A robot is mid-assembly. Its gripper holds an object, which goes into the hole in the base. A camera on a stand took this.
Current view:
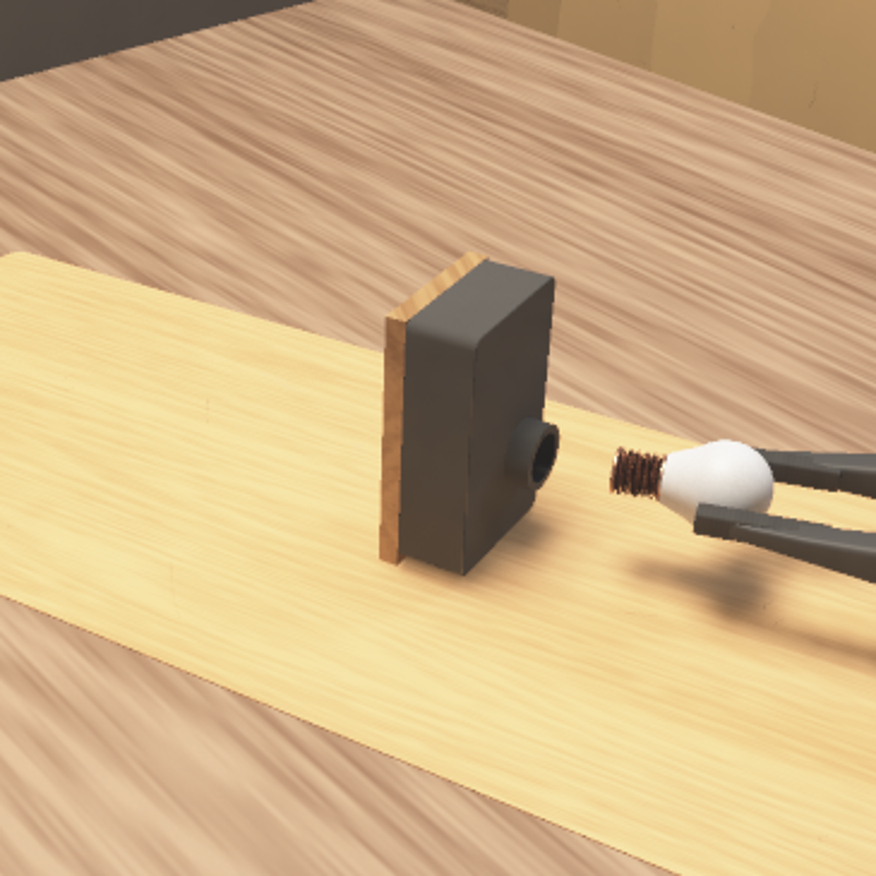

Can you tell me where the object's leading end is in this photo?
(613, 469)

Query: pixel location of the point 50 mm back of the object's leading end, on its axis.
(764, 495)

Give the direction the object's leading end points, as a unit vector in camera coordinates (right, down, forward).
[-0.93, -0.19, 0.32]

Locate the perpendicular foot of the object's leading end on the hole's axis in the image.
(612, 479)

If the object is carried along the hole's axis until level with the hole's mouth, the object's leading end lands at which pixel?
(544, 448)

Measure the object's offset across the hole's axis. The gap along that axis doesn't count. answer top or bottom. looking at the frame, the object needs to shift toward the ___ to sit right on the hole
bottom

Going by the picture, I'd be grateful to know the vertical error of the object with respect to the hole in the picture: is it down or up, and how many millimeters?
Up, 3.1 mm

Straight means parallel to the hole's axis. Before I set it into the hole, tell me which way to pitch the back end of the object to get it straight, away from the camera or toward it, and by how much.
Toward the camera by 11.8°

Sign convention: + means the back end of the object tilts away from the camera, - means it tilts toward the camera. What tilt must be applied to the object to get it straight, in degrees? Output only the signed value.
-11.8

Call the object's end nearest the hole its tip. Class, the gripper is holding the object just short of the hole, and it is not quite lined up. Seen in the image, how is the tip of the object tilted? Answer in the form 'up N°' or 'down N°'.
down 7.5°

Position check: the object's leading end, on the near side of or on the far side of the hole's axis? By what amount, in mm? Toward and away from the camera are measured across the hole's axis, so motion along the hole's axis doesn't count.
Unclear from this view: probably between 11.0 mm to the near side and 0.0 mm. A closer look or another angle would help.
